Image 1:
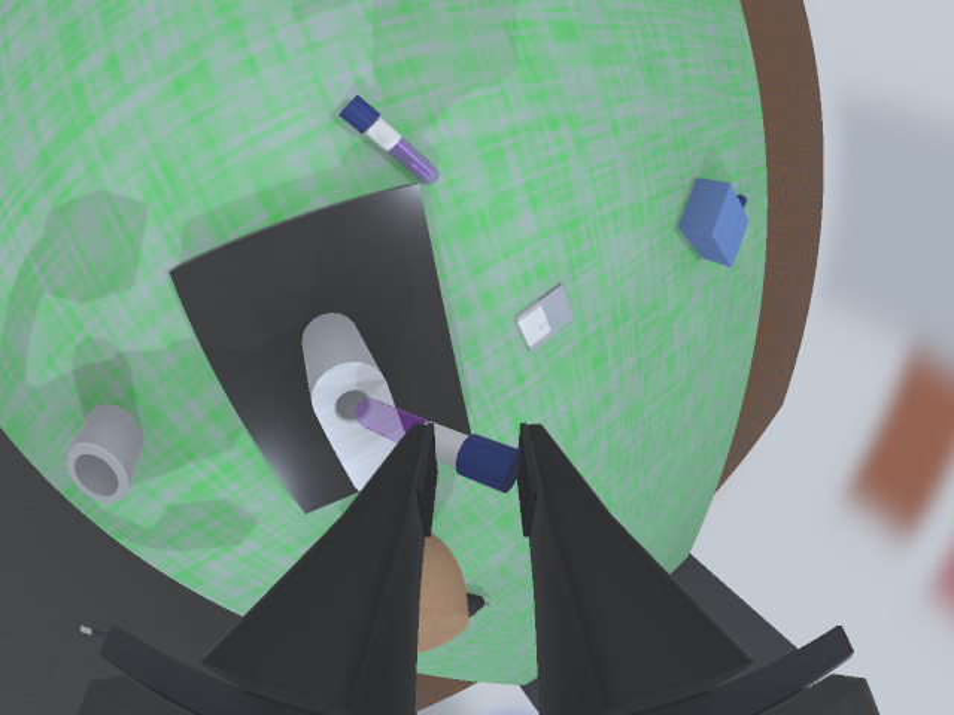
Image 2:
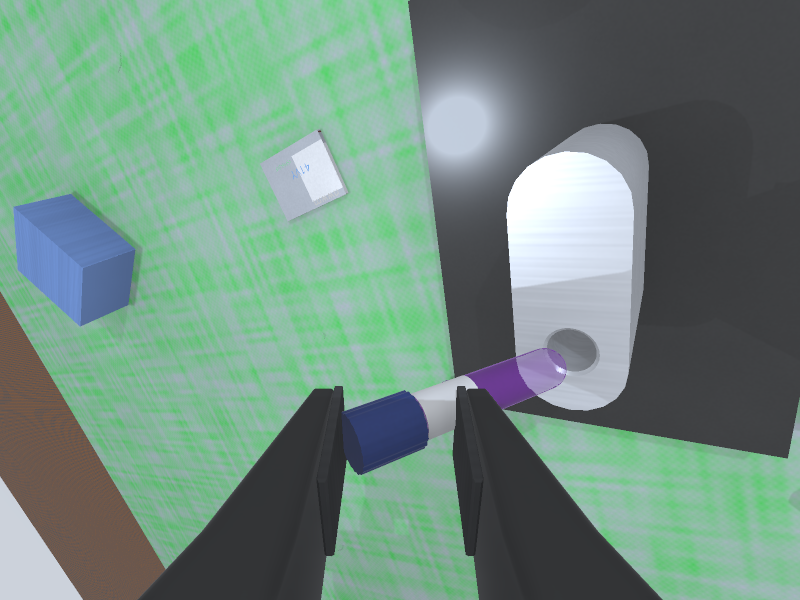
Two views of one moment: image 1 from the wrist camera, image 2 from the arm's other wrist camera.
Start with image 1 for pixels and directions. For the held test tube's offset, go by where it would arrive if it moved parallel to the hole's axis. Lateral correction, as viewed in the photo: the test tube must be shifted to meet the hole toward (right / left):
Left
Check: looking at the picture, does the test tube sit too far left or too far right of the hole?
Too far right
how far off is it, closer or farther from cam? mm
closer, 0.8 mm
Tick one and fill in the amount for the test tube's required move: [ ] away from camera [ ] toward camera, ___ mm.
Away from camera, 0.8 mm
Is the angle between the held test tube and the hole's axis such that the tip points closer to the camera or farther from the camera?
Closer
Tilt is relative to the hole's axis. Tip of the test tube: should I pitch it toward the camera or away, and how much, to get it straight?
Away, 6°
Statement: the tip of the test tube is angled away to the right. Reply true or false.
false
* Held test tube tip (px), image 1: [360, 408]
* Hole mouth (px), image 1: [353, 406]
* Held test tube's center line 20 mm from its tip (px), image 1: [417, 434]
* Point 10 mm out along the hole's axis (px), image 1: [361, 426]
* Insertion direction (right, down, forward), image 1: [-0.47, -0.41, 0.78]
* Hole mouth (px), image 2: [570, 352]
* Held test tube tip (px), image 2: [559, 363]
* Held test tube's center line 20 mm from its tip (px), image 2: [479, 393]
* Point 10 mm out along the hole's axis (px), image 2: [560, 378]
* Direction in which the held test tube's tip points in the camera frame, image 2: [0.87, -0.22, 0.44]
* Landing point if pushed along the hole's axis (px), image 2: [562, 354]
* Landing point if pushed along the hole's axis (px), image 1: [357, 402]
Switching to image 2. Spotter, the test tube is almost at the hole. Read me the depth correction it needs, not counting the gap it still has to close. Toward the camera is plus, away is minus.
+1.2 mm
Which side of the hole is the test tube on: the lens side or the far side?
the far side
